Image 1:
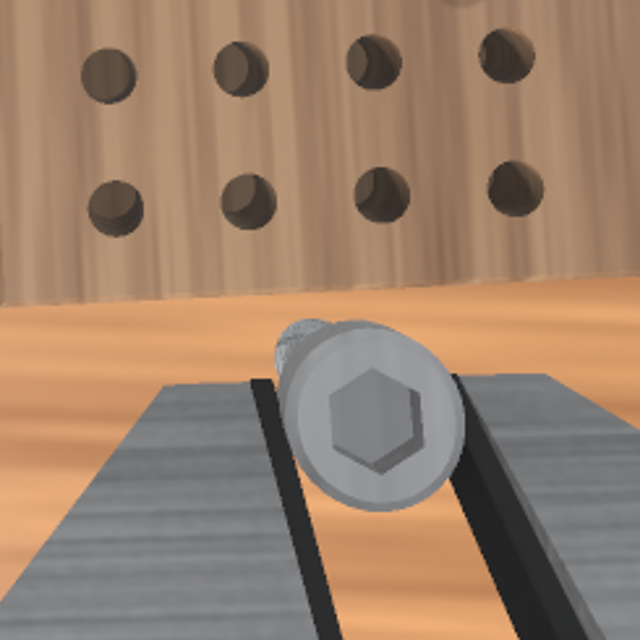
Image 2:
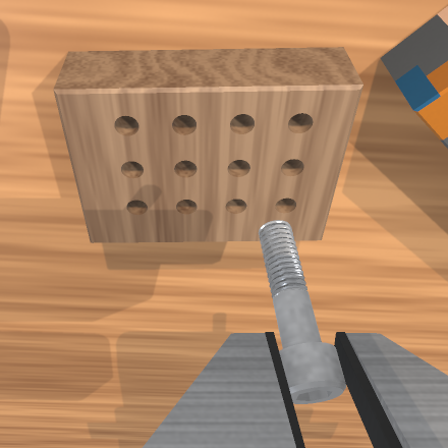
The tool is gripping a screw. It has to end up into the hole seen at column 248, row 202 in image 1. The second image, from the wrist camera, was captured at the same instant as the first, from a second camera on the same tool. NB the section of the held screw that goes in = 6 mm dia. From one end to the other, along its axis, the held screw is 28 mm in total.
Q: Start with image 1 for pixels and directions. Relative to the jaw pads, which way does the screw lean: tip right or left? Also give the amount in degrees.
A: right, 4 deg
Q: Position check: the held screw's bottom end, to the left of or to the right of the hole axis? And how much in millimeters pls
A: left, 1.4 mm
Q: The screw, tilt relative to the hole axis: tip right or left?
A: right
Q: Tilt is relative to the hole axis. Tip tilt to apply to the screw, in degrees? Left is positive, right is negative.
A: +5°
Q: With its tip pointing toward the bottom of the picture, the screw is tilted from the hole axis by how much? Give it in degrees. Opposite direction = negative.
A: +7
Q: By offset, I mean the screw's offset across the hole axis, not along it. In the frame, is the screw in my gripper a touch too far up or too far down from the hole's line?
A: down
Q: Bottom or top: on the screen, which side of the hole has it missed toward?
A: bottom
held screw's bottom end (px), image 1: [313, 357]
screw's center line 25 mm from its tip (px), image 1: [366, 411]
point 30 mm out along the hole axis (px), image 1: [301, 245]
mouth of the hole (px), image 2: [242, 124]
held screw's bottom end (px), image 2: [274, 229]
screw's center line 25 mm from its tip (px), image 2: [308, 371]
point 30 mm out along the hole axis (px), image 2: [254, 209]
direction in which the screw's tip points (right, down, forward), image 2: [-0.08, -0.77, 0.63]
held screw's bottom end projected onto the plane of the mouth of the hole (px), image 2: [251, 102]
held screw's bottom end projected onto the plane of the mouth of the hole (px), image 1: [236, 262]
